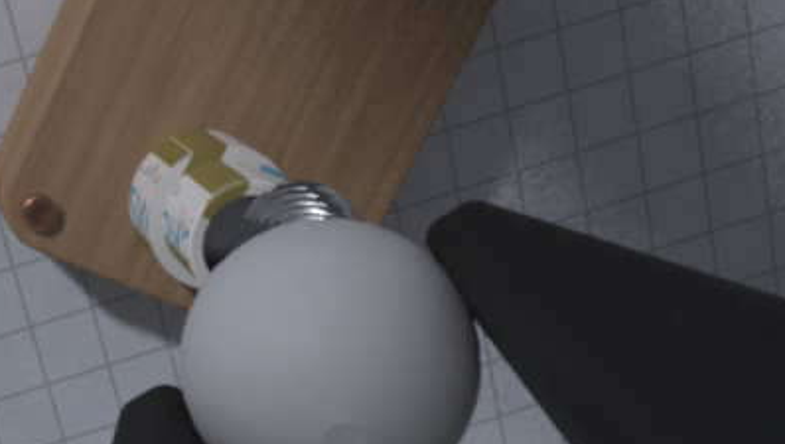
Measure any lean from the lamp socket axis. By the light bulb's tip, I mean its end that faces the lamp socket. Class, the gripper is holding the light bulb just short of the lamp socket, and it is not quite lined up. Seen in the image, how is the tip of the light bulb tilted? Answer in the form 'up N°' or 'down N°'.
up 10°
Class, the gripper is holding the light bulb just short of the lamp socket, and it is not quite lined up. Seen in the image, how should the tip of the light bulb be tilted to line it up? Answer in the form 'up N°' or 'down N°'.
down 10°
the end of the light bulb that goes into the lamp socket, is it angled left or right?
right
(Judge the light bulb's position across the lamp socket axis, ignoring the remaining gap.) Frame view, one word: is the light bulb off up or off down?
up
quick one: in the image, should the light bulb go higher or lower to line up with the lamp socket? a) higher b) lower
b
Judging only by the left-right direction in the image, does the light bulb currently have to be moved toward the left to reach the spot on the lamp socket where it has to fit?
No
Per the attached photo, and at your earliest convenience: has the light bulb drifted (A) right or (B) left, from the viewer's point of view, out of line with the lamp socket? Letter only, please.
B
